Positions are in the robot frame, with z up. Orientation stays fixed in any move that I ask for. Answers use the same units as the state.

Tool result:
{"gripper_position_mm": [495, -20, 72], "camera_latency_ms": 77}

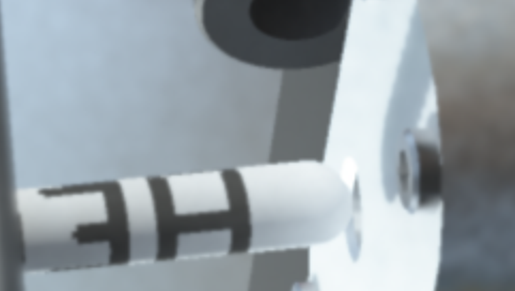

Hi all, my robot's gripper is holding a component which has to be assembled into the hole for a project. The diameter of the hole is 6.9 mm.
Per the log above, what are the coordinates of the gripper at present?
[495, -20, 72]
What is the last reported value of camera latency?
77 ms
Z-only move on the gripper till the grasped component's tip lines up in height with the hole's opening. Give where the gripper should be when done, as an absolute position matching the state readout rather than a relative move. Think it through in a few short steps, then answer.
Now at [495, -20, 72]
Move by [0, 0, -2]
x: 495 + 0 = 495
y: -20 + 0 = -20
z: 72 - 2 = 70
Answer: [495, -20, 70]
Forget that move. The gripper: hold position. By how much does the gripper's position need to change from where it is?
[0, 0, 0]
